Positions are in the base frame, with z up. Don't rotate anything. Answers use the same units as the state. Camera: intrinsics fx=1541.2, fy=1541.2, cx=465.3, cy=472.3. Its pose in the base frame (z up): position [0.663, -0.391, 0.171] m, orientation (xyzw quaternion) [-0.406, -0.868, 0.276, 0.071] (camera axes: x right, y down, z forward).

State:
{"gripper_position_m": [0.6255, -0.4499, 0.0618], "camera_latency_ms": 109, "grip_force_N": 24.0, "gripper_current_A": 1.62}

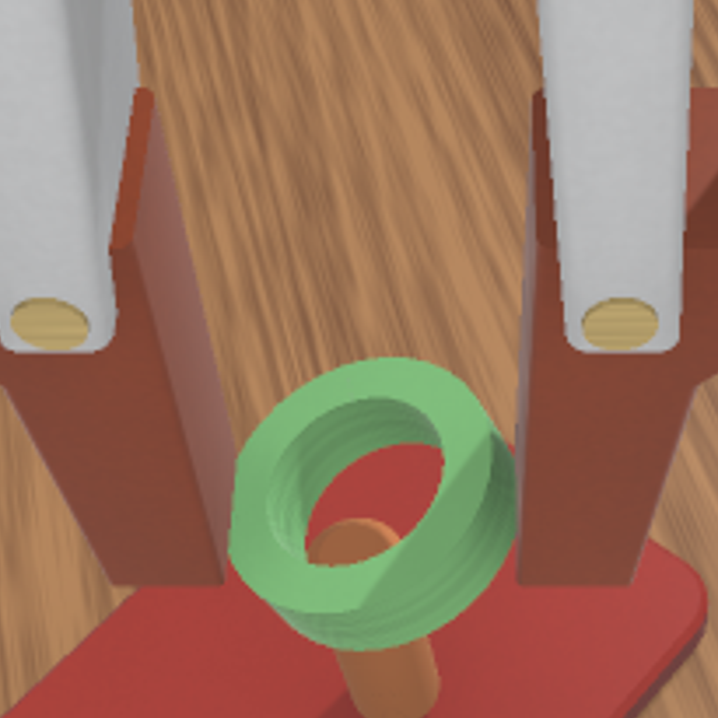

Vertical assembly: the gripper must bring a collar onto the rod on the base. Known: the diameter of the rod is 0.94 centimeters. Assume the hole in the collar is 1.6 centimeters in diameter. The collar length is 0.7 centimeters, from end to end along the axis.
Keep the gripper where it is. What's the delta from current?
[0.0000, 0.0000, 0.0000]
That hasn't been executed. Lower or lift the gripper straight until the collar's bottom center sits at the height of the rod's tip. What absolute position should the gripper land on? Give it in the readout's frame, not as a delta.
[0.6255, -0.4499, 0.0544]
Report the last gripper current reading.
1.62 A
